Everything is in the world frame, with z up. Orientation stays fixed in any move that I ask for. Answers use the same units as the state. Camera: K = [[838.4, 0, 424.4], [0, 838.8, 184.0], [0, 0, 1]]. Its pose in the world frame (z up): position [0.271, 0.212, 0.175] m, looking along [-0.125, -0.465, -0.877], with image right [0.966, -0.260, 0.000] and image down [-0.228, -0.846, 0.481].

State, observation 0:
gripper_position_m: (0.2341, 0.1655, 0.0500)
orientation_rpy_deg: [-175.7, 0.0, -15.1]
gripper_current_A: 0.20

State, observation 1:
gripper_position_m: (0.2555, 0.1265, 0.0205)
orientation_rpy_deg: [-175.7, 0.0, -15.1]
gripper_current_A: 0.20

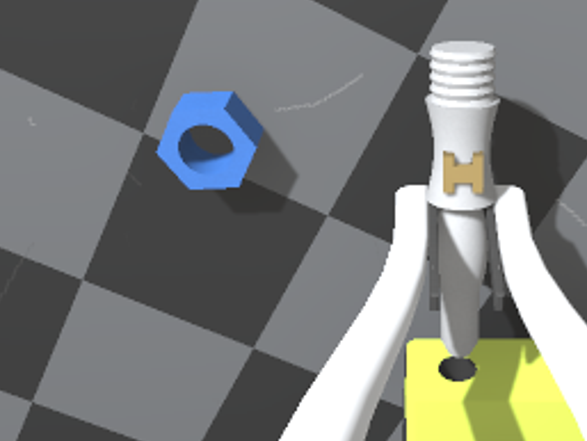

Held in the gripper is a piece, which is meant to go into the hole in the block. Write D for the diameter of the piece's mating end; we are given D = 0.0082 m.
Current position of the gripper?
(0.2555, 0.1265, 0.0205)

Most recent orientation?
[-175.7, 0.0, -15.1]

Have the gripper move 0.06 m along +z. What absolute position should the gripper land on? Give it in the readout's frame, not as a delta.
(0.2555, 0.1265, 0.0805)

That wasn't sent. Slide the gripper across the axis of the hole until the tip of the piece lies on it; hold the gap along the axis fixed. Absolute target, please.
(0.2553, 0.1266, 0.0169)

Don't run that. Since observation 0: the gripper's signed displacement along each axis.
(0.0214, -0.0390, -0.0295)
